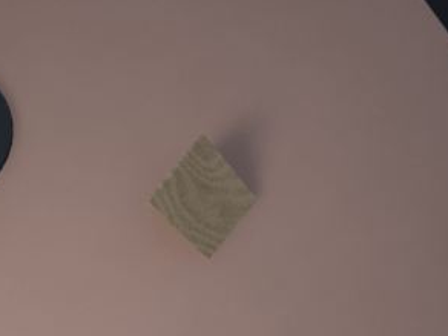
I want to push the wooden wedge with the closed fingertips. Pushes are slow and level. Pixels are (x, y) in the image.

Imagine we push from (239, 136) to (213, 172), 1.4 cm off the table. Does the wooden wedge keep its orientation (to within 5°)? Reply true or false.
true
